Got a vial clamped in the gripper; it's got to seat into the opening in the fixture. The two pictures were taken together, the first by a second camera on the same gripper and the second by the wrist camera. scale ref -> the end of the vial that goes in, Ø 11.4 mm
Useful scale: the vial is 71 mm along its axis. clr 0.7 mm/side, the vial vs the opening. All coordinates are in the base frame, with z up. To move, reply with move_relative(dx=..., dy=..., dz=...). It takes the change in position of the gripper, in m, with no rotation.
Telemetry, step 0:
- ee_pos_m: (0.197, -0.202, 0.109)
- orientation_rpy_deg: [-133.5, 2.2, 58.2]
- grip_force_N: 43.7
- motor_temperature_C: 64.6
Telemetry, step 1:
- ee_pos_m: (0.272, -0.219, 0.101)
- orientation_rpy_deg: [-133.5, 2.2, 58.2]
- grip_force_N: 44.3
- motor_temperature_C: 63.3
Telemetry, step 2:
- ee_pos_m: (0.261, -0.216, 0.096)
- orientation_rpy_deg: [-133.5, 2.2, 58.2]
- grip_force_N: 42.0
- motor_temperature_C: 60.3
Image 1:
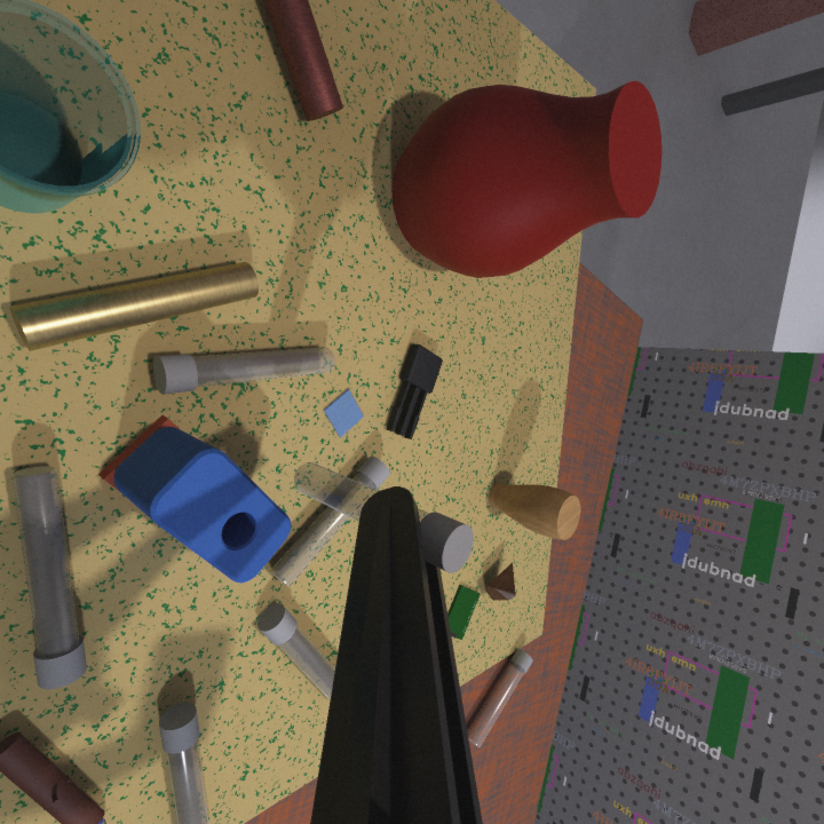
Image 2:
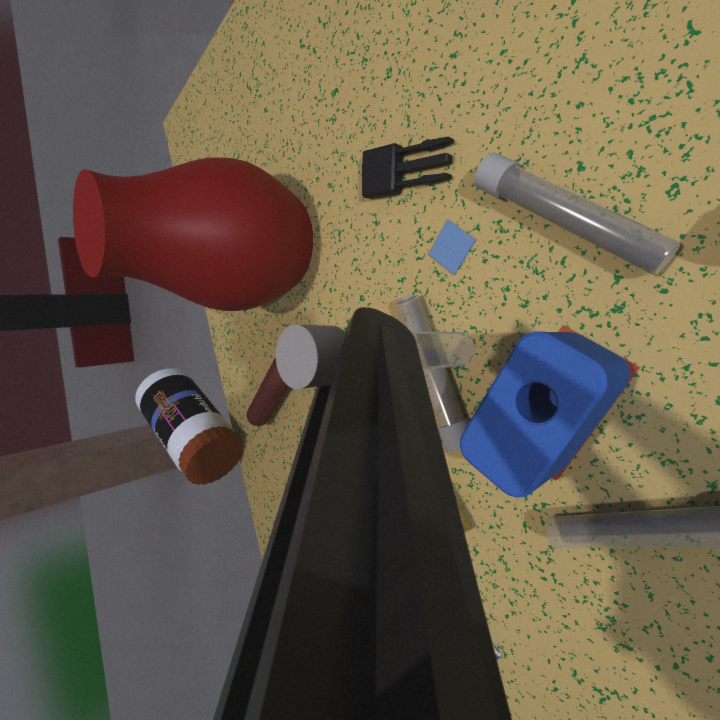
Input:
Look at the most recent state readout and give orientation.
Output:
[-133.5, 2.2, 58.2]
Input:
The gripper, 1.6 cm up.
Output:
move_relative(dx=0.000, dy=0.000, dz=0.016)
